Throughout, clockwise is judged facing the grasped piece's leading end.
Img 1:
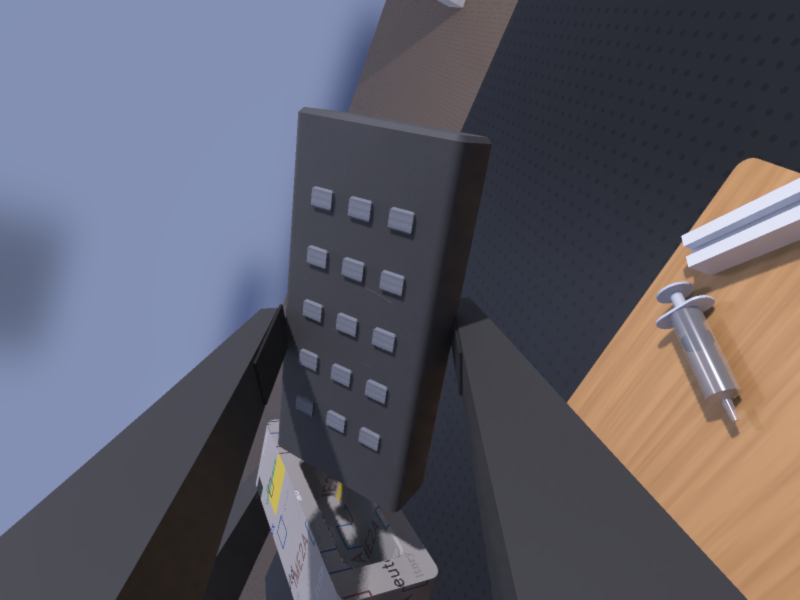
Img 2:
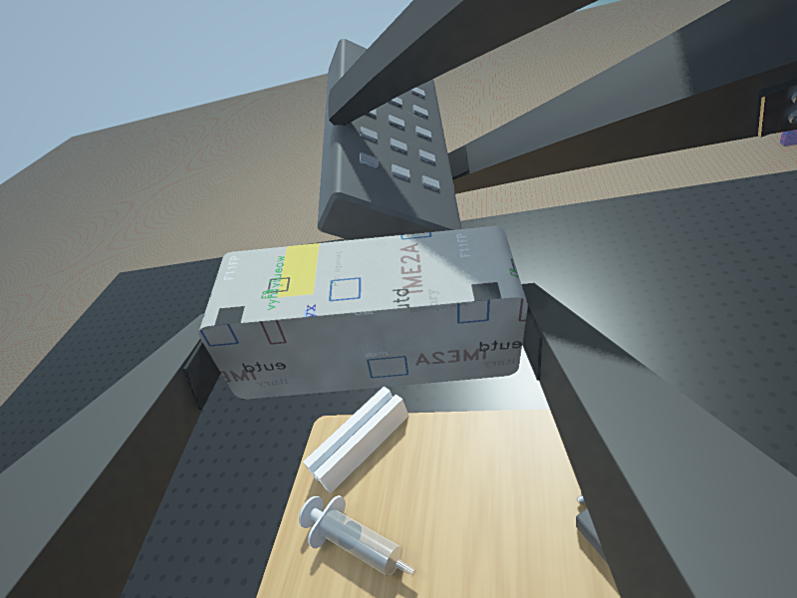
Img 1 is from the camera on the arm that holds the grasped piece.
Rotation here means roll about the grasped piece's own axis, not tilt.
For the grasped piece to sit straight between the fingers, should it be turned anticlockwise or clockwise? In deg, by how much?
Clockwise, 31 deg
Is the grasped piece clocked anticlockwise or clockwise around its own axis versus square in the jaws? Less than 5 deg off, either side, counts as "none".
Anticlockwise
